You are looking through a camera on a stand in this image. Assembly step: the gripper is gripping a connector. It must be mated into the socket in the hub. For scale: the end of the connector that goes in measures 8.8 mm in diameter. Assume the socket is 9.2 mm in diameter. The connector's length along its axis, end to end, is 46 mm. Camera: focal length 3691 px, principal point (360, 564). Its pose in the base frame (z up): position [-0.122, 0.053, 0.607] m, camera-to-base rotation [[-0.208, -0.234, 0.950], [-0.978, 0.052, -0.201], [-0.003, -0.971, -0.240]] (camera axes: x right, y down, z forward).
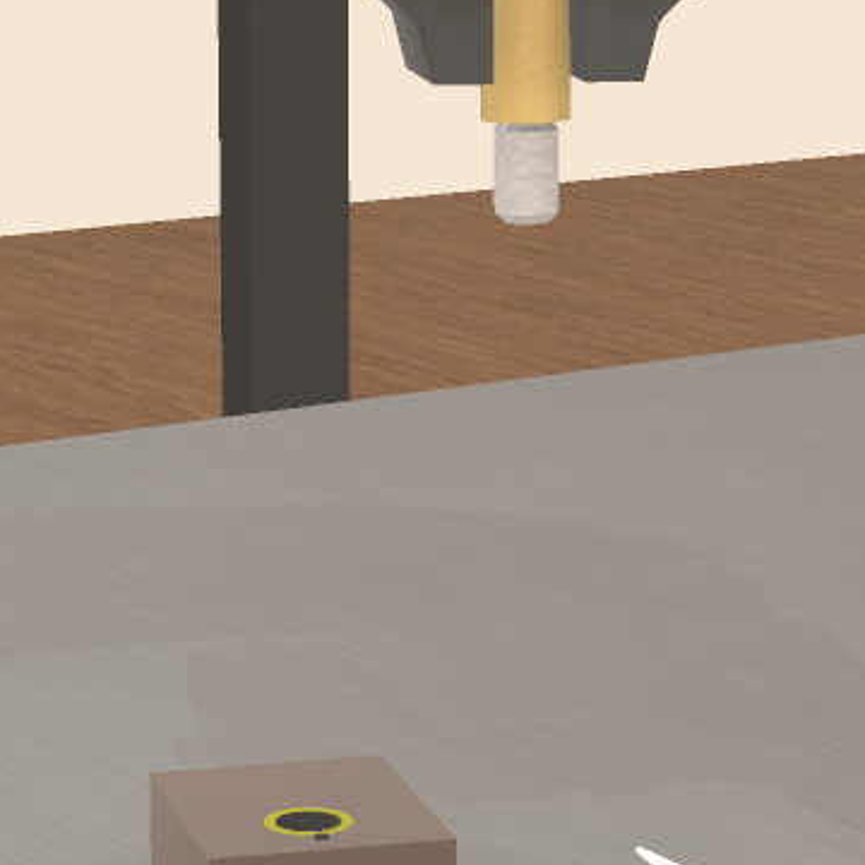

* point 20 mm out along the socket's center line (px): (307, 679)
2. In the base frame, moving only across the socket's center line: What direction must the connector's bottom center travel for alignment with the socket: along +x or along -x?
-x
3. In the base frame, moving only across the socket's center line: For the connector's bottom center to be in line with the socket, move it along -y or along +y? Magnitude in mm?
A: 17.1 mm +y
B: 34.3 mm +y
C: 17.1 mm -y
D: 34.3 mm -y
B
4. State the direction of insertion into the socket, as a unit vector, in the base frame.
[0.00, 0.00, -1.00]
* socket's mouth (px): (308, 821)
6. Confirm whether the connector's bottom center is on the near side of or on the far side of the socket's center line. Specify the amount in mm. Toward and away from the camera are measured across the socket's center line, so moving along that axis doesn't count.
24.5 mm to the far side
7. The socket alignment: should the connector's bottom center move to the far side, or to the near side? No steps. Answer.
near side
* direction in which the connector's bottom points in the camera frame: [0.02, 0.97, 0.24]
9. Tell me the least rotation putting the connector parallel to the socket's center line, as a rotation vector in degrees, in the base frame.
[1, 0, 0]
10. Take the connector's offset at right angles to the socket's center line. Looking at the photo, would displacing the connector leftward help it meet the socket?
Yes
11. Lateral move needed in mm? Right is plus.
-29.6 mm
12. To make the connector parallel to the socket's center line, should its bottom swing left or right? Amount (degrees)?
1.2° left
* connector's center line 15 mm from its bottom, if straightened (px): (527, 111)
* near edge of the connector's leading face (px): (527, 224)
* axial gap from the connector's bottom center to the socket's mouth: 78.1 mm
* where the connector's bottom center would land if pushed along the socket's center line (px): (522, 768)
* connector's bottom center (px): (526, 220)
